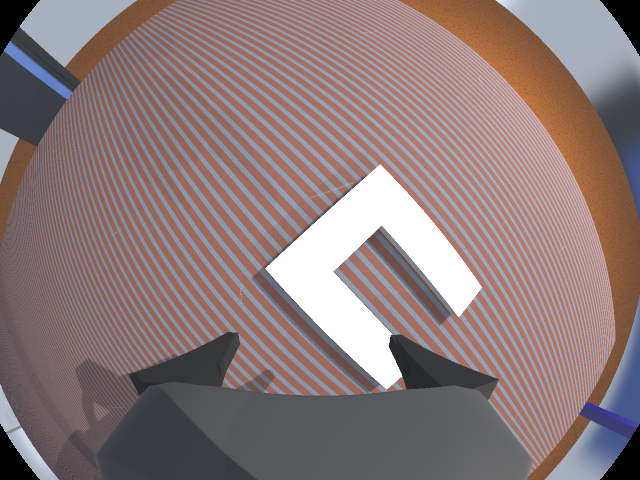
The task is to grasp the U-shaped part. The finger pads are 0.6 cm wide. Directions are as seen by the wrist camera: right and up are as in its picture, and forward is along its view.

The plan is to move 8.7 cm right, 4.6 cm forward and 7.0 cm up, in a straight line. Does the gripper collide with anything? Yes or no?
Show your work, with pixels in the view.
Path of the gripper's tip: (314, 342) to (448, 198)
Height above the table: 5.5 cm to 1.7 cm
Nothing is in the way.
Answer: No

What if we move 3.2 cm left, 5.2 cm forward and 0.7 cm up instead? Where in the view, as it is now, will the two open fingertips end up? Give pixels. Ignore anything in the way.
(220, 293) and (316, 297)

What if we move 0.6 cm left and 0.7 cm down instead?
(229, 351) and (375, 356)

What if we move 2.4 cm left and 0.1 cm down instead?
(192, 333) and (333, 344)

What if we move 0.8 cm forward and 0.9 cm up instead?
(243, 312) and (386, 314)

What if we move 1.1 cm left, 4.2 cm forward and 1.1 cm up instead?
(243, 291) and (351, 294)

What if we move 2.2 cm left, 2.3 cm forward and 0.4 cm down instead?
(216, 323) and (335, 330)

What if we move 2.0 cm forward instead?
(251, 323) and (378, 324)
